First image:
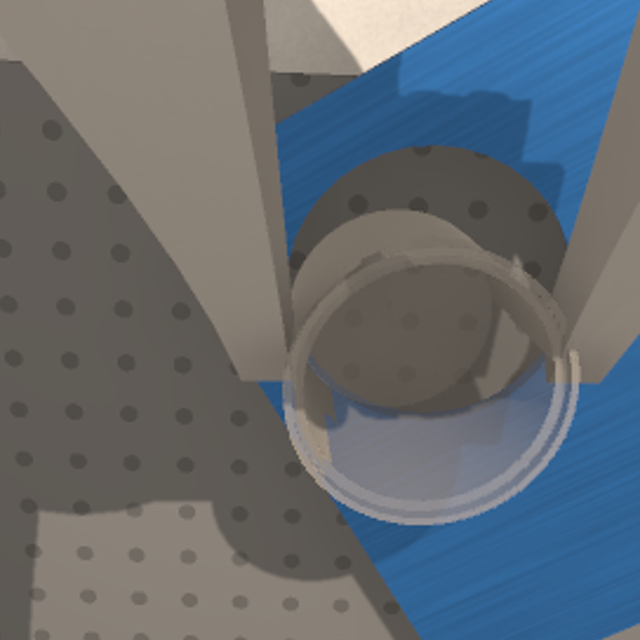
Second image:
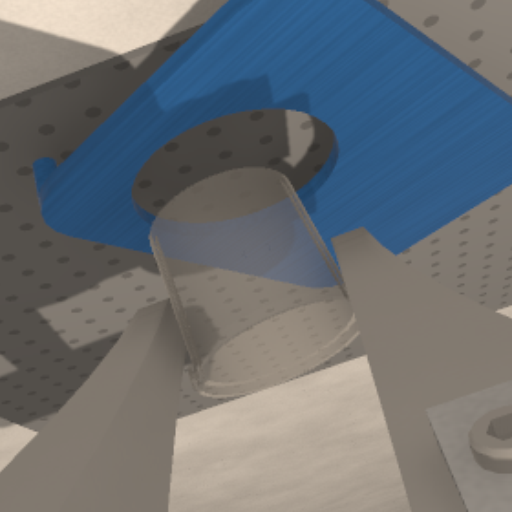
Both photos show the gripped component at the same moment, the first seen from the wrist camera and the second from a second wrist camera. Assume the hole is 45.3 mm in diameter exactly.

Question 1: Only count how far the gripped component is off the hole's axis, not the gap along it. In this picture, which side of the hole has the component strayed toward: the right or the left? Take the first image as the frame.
It has strayed toward the left.
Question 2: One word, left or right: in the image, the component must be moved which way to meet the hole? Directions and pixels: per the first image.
right
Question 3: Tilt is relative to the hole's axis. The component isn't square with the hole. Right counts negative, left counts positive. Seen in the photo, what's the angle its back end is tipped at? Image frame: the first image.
-6.9°
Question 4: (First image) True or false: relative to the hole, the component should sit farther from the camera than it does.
False
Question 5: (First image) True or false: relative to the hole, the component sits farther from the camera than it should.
True
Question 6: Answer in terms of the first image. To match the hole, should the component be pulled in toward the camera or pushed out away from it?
Pulled in
